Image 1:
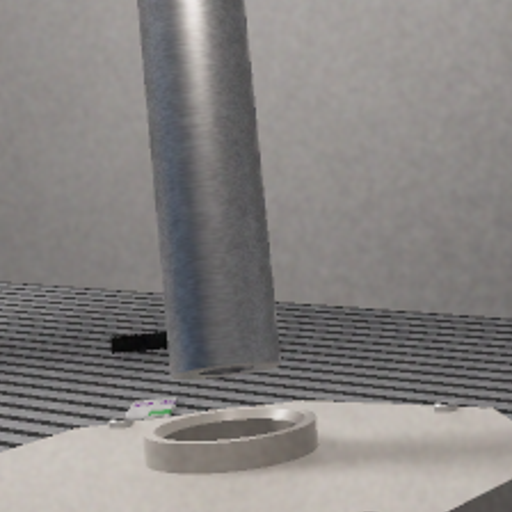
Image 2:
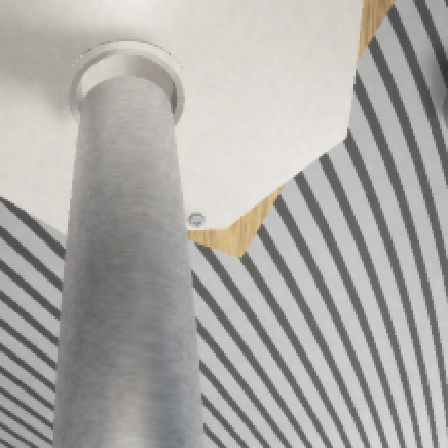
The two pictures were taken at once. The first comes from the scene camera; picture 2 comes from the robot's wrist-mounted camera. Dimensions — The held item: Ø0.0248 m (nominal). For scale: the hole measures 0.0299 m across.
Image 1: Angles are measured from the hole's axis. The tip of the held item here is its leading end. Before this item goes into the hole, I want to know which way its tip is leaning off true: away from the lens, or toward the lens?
Toward the lens
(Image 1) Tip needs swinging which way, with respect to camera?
Away from the camera.
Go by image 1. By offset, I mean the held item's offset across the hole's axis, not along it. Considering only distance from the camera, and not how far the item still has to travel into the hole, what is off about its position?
It is too far from the camera
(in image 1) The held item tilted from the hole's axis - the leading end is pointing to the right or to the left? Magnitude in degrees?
1° right
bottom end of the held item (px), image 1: (226, 370)
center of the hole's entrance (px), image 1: (230, 424)
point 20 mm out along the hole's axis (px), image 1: (223, 337)
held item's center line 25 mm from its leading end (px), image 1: (216, 263)
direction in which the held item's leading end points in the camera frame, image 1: [0.14, 0.97, -0.20]
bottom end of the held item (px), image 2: (126, 112)
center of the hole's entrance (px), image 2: (126, 100)
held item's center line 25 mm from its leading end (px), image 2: (126, 161)
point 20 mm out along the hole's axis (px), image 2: (126, 115)
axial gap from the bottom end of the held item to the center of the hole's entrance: 12.1 mm
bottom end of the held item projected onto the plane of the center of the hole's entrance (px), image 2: (126, 103)
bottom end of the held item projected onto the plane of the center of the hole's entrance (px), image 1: (230, 423)
